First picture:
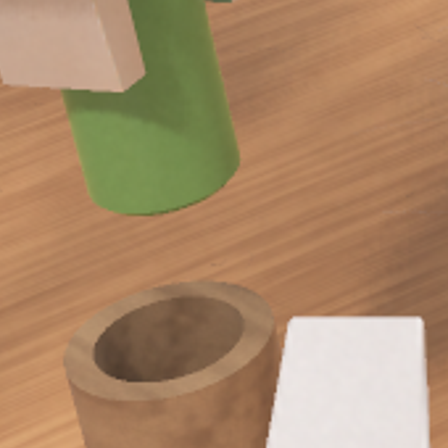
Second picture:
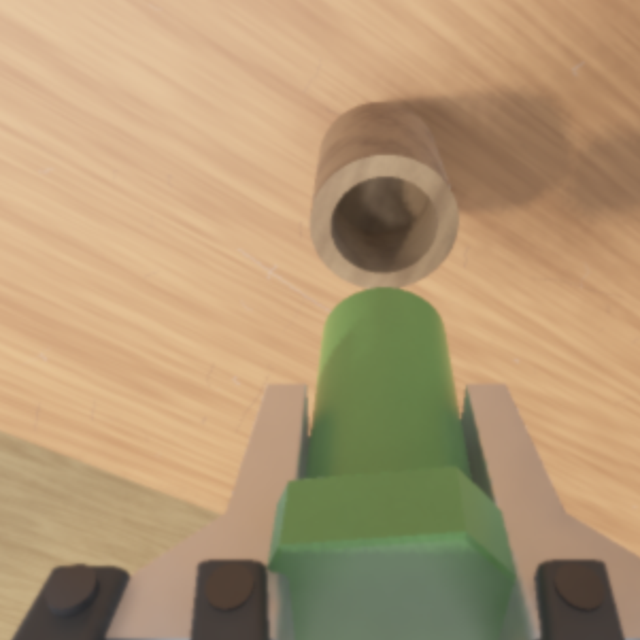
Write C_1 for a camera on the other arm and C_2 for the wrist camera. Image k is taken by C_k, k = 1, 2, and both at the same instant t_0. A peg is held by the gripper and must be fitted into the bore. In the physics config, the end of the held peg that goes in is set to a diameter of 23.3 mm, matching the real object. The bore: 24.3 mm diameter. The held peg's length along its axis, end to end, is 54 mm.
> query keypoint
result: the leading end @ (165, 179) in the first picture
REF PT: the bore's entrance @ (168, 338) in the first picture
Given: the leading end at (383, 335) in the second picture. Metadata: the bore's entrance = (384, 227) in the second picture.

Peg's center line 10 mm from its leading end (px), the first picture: (151, 120)
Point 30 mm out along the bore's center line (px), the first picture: (128, 171)
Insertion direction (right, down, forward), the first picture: [0.17, 0.90, 0.39]
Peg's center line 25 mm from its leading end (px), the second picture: (386, 433)
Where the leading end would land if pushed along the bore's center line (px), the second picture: (378, 256)
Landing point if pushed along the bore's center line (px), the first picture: (205, 348)

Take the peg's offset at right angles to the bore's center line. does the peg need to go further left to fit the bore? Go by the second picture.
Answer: no

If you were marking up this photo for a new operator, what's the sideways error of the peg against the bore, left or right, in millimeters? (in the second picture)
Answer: Left, 2.0 mm

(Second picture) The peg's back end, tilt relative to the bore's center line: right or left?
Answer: Left

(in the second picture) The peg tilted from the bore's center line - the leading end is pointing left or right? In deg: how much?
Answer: Right, 2 degrees

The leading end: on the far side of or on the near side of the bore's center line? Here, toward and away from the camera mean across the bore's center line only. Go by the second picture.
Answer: Far side

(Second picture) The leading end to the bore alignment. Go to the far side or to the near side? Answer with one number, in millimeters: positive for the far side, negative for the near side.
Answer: -7.5
